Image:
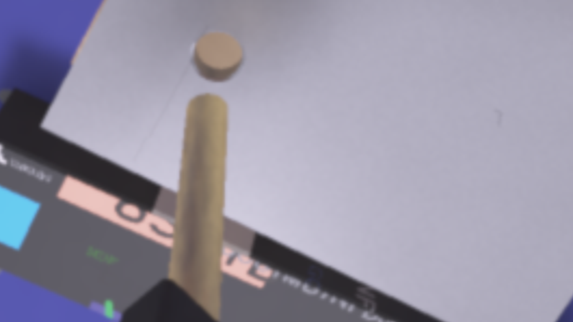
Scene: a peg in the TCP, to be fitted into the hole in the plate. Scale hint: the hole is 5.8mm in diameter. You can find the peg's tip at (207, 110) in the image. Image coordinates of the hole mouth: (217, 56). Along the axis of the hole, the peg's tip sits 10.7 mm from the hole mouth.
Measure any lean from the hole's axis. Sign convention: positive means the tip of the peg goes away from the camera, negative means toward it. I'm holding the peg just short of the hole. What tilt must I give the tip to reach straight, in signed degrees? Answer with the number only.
13
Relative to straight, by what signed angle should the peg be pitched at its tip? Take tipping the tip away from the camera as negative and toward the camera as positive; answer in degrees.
-13°
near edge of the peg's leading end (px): (212, 93)
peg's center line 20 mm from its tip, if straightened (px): (181, 212)
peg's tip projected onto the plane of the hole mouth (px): (217, 70)
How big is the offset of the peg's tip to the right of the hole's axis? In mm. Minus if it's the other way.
0
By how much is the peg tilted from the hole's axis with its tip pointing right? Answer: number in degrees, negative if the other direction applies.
-7
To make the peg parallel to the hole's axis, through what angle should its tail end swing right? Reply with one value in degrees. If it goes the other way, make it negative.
-7
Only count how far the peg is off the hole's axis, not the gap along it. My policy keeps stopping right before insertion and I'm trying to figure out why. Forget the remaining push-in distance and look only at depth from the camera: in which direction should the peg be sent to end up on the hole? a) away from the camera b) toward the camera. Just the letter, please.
b
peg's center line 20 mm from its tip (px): (196, 260)
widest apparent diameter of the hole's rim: 50 px
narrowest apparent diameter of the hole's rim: 46 px
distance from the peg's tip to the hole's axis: 2 mm
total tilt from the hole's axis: 15 deg
